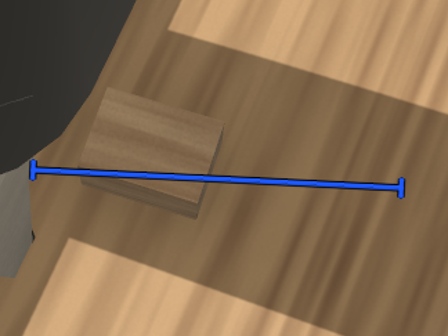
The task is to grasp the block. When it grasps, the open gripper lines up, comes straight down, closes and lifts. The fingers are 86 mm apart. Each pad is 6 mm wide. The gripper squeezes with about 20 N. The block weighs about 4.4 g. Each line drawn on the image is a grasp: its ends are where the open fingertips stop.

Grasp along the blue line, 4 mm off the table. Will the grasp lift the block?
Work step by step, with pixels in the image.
Open fingertips: (33, 169) and (401, 187)
Way in: clear.
The fingers overlap it by 9 mm from their tips.
Width at the pads: 27 mm
Once gripped, the pads press on it head-on.
Weight: about 4.4 g
Center of mass: (152, 153), 5 mm horizontally from the middle of where it's gripped
The pads can hold that.
Answer: Yes.
